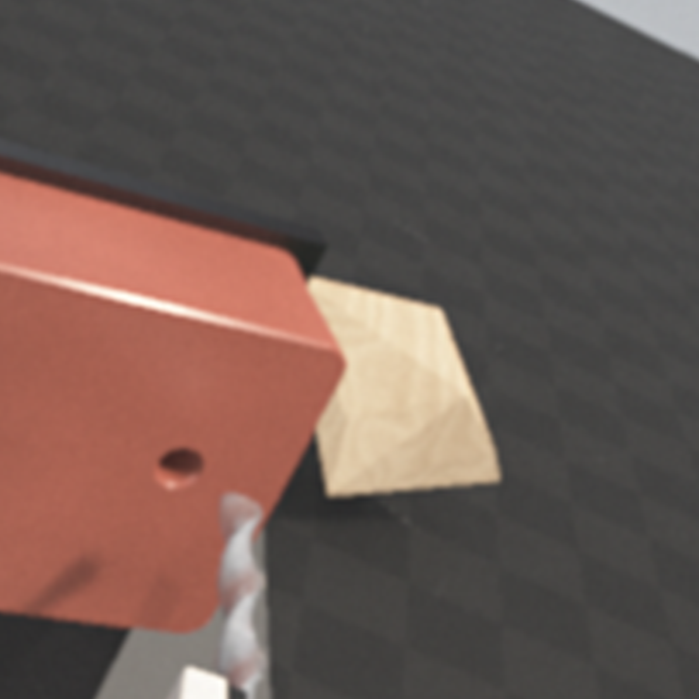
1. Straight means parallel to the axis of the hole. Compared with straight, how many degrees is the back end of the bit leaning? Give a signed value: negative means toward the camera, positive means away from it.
-10°
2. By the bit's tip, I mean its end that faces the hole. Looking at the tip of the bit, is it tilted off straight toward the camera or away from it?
Away
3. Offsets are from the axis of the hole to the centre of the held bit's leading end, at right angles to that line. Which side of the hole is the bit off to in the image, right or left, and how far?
Right, 5.3 mm
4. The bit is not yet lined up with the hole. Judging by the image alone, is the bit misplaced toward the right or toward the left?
Toward the right
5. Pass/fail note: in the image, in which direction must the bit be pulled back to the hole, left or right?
Left
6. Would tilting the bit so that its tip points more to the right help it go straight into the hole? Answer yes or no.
no
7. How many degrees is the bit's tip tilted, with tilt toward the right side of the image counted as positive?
12°
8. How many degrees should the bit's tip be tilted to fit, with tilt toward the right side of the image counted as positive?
-12°
